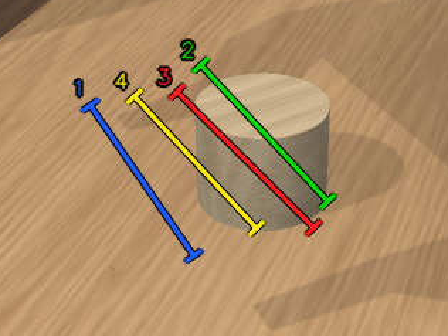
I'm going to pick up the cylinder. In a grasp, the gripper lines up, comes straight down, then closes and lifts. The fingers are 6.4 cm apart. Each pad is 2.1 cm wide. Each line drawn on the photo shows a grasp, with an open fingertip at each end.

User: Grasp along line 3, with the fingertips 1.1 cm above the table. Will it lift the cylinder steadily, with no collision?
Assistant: Yes.
